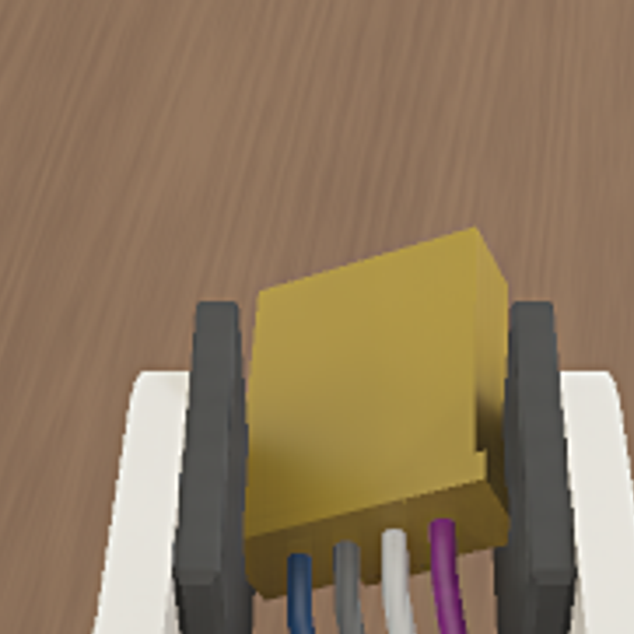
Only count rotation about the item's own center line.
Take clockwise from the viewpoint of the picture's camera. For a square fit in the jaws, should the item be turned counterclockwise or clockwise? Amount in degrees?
24° clockwise
